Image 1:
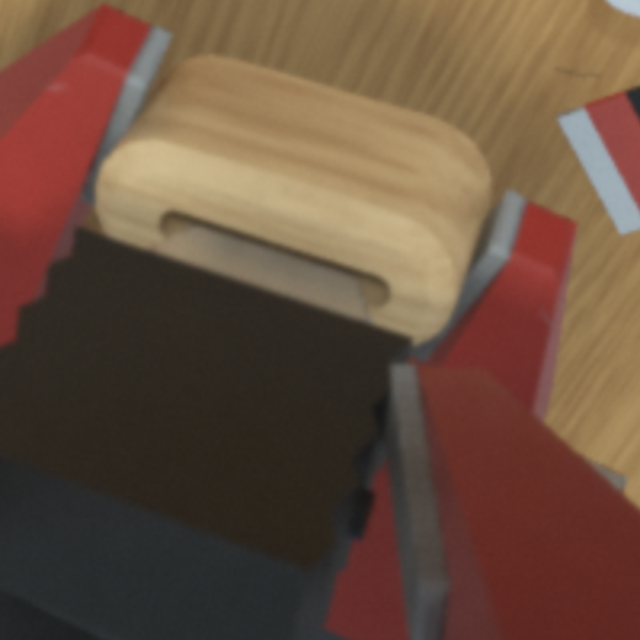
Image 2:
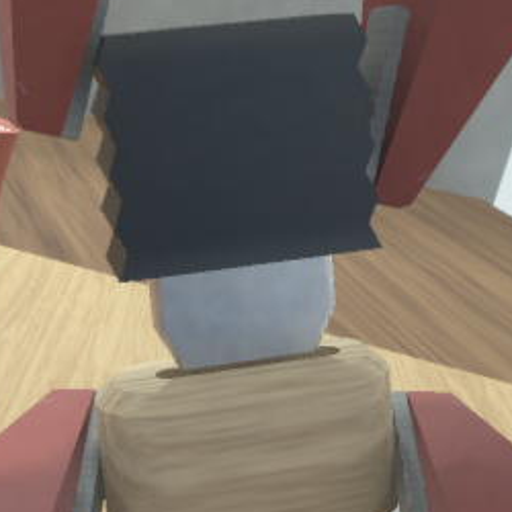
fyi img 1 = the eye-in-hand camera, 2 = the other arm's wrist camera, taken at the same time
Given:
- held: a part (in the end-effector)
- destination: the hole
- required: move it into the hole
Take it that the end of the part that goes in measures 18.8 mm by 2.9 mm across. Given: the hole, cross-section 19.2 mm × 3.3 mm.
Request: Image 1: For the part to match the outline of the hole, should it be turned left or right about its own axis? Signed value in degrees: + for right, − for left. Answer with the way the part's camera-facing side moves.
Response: 0
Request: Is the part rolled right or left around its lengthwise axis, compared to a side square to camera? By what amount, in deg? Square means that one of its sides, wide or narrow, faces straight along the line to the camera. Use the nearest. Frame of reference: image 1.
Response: left, 13°
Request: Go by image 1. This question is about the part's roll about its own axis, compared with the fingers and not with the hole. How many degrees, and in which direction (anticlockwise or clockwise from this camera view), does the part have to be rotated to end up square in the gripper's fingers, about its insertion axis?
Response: 6°, anticlockwise
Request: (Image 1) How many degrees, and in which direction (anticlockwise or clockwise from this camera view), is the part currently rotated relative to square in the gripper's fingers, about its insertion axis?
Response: 6°, clockwise
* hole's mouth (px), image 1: (272, 258)
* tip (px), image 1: (271, 262)
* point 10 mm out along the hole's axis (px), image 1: (233, 335)
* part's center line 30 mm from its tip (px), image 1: (134, 527)
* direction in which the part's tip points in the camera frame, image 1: [0.36, -0.42, 0.83]
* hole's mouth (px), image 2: (248, 361)
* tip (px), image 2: (248, 357)
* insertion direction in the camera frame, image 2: [0.09, 0.99, 0.12]
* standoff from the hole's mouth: 0.5 mm
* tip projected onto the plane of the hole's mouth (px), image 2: (249, 361)
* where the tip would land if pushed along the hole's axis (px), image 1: (273, 258)
